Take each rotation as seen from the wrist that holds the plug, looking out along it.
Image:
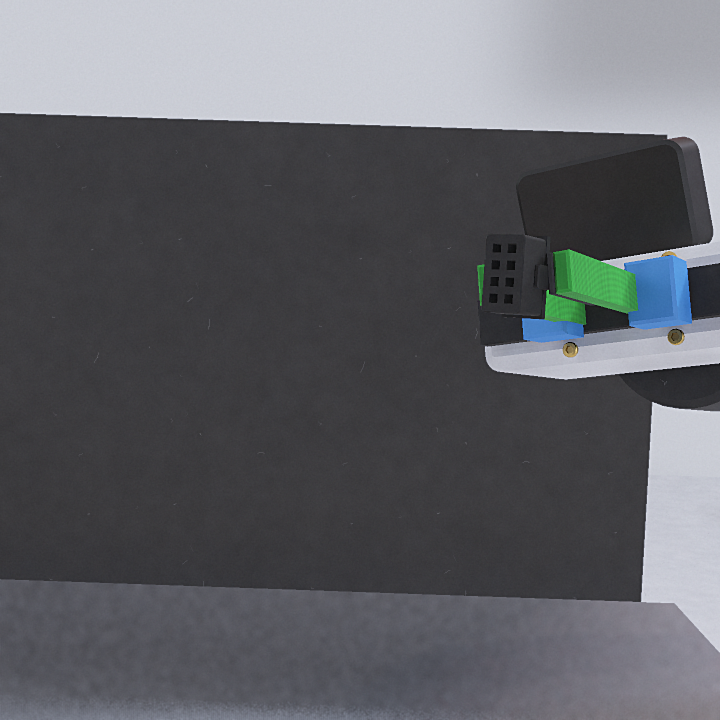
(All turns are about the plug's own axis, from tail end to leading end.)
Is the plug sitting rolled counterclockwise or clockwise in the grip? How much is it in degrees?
Counterclockwise, 10.5°
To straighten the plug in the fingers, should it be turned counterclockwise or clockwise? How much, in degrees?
Clockwise, 10.5°
